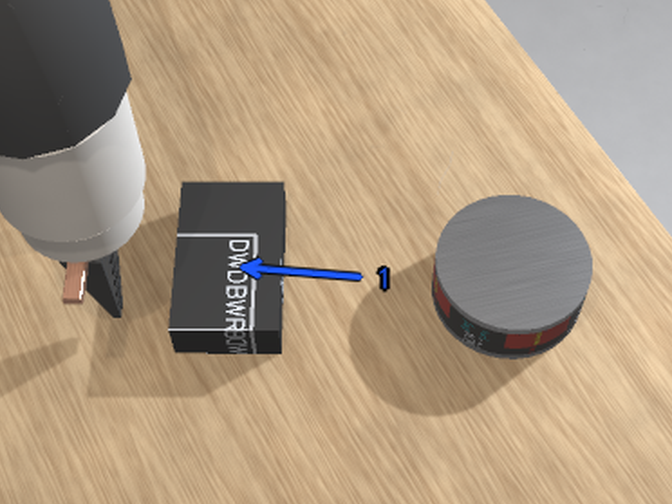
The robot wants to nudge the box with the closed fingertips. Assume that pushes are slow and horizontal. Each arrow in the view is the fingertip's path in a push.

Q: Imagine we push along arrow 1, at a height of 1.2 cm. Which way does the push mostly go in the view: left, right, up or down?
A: left

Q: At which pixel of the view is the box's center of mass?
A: (230, 266)

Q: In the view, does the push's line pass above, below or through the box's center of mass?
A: Through it

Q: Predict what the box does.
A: It slides along with almost no turn.
